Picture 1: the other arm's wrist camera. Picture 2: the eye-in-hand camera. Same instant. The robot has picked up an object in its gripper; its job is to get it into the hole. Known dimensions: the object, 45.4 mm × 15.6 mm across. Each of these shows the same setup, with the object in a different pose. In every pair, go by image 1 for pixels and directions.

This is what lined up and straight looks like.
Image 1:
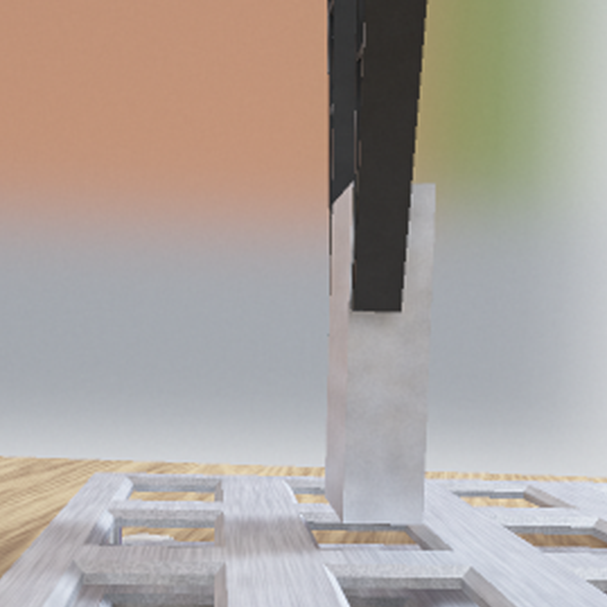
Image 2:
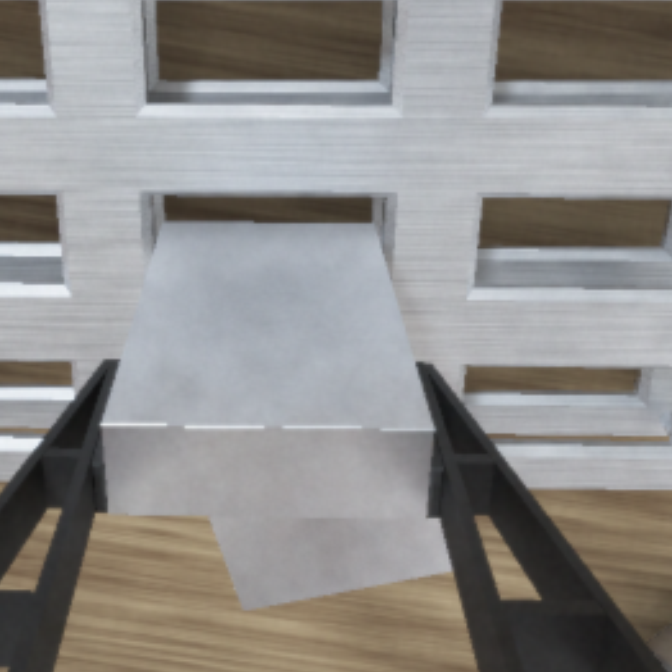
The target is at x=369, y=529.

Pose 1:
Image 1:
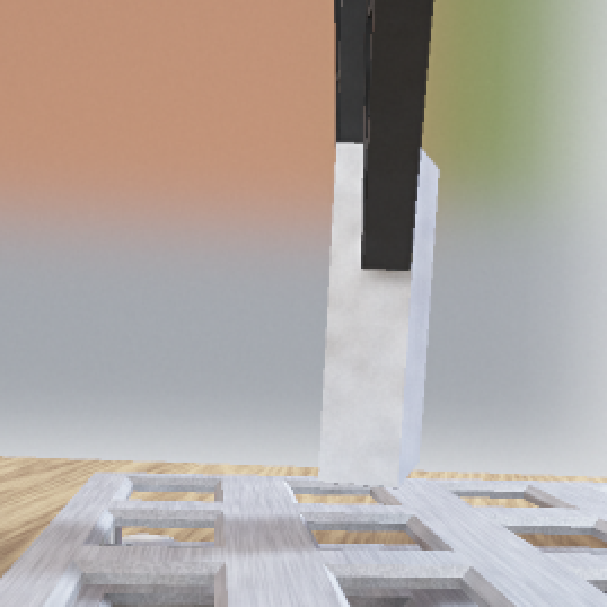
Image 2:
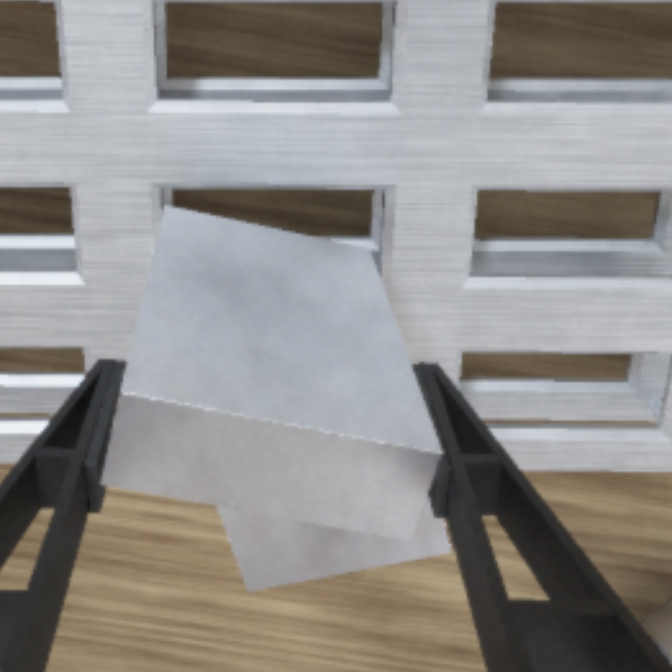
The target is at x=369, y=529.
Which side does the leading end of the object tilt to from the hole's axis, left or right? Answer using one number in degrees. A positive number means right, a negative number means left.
-2

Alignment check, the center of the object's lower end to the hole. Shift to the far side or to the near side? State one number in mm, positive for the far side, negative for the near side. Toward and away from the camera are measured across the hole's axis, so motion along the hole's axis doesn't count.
-2.9

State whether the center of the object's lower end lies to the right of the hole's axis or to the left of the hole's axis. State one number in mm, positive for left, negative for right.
-0.2

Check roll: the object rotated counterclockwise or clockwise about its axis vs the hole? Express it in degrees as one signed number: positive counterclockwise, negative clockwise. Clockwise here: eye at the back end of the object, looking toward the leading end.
-13

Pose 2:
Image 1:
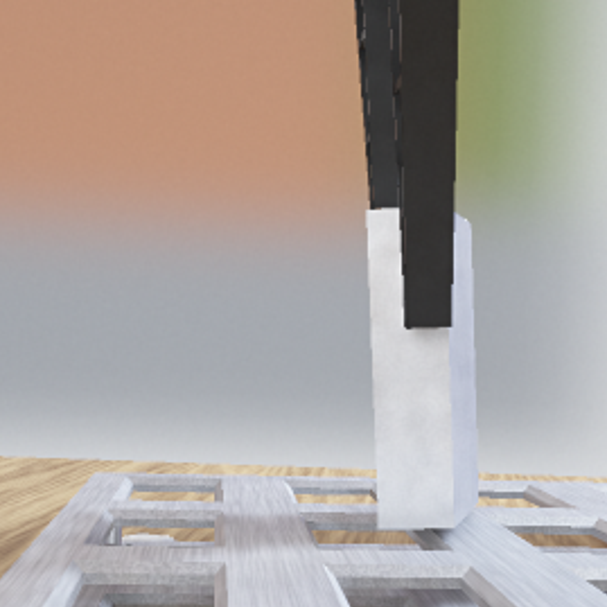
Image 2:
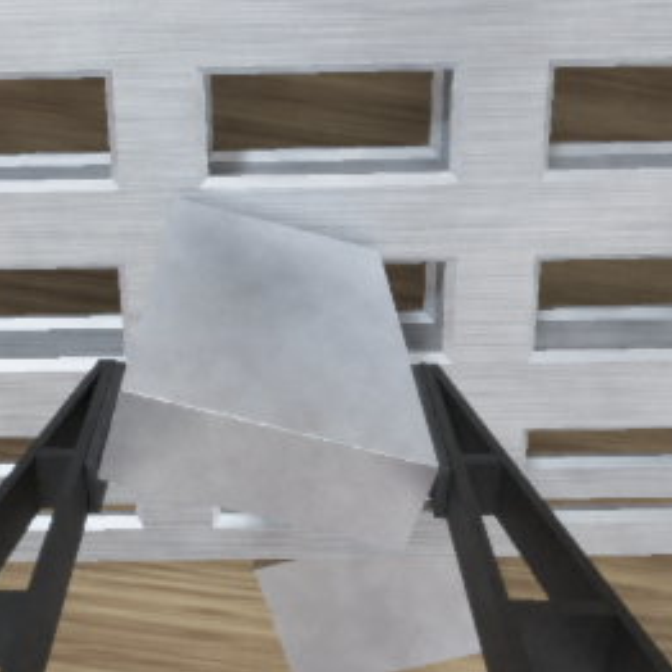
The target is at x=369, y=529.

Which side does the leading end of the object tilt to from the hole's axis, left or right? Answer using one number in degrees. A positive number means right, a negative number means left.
4

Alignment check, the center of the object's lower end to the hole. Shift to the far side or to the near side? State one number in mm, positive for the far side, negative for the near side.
-15.4

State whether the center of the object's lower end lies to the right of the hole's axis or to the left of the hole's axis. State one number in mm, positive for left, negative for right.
-13.3

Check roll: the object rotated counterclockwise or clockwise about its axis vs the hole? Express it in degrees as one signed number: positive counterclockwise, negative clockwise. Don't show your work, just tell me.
-17
